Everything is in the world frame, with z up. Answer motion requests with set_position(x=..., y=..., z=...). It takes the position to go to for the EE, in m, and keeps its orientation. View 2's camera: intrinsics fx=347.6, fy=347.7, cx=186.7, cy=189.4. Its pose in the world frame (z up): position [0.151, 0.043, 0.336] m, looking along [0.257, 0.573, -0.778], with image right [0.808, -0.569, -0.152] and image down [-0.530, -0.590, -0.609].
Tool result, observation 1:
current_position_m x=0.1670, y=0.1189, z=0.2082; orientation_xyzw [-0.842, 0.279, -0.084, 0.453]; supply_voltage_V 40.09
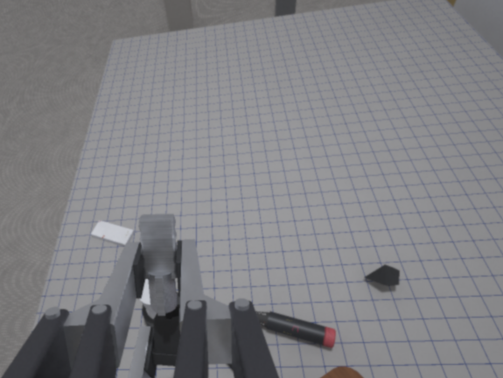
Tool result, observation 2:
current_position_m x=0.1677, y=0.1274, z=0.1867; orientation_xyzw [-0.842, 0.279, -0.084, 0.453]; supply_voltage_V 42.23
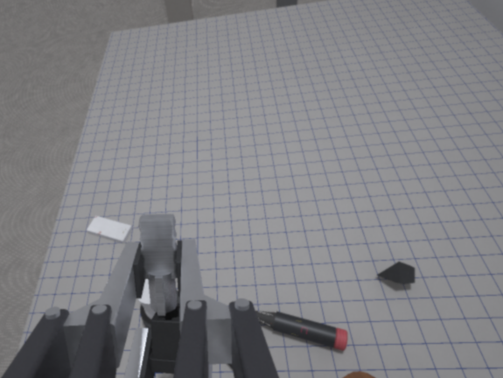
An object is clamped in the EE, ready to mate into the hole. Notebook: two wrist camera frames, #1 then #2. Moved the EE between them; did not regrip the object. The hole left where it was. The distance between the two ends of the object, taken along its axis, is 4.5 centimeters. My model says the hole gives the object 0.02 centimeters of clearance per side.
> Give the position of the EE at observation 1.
x=0.1670, y=0.1189, z=0.2082
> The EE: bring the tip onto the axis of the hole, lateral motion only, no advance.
set_position(x=0.1705, y=0.1249, z=0.1868)
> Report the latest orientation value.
[-0.842, 0.279, -0.084, 0.453]
